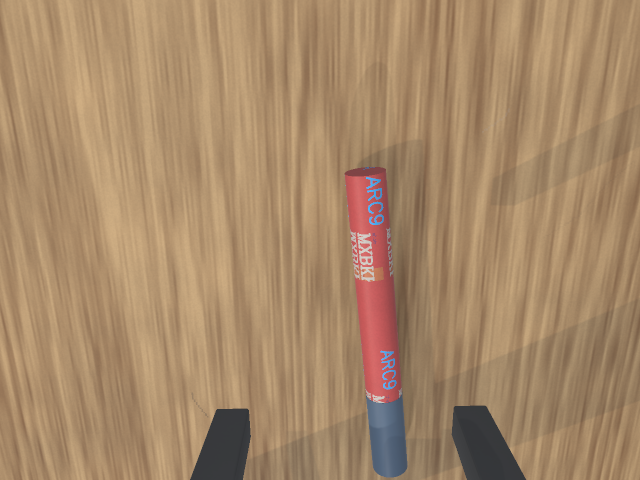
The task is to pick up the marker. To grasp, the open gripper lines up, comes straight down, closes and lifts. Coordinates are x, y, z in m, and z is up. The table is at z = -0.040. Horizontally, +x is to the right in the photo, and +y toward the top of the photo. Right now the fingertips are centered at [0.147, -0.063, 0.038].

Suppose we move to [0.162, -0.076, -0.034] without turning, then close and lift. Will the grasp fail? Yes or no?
No

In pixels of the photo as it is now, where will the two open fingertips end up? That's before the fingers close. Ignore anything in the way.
[305, 340] and [446, 338]
